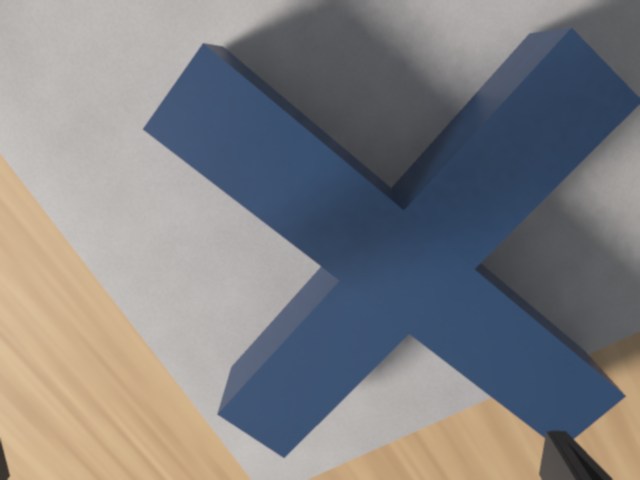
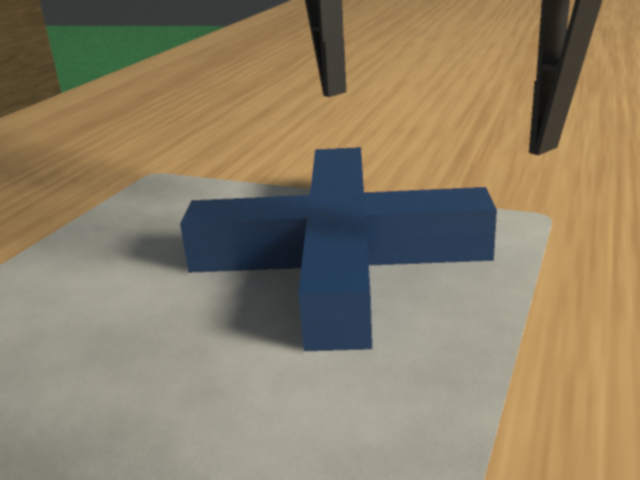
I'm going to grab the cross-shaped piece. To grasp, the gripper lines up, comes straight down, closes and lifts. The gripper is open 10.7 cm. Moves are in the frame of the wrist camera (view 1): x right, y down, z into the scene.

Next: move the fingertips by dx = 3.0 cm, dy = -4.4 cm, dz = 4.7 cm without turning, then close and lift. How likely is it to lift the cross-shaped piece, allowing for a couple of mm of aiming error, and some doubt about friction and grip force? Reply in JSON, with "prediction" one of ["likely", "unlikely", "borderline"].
{"prediction": "likely"}

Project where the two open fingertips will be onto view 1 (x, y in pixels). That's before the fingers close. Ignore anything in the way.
(208, 237) and (574, 235)

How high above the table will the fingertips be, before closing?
0.6 cm
